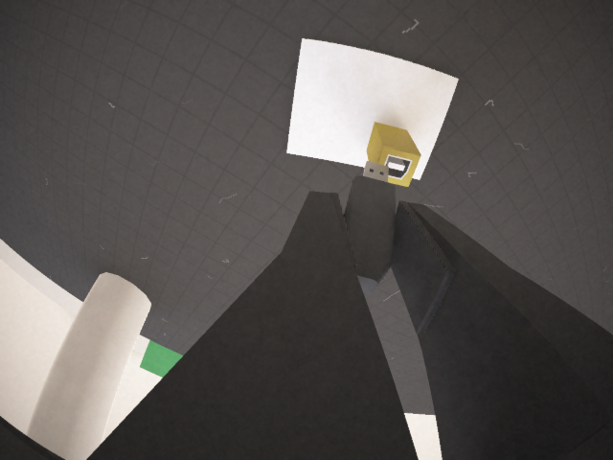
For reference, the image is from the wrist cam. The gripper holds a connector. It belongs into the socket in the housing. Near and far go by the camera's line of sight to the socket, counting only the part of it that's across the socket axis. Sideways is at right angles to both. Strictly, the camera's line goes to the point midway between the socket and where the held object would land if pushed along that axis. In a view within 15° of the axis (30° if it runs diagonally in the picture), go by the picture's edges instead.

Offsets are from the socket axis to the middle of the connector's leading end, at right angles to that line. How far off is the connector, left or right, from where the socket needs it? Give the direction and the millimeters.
7.9 mm left
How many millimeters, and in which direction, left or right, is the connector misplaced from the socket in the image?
7.9 mm, left
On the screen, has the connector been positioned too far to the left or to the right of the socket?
It has been positioned too far to the left.
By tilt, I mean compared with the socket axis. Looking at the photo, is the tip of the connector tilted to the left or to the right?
To the right.
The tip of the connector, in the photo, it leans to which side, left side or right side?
right
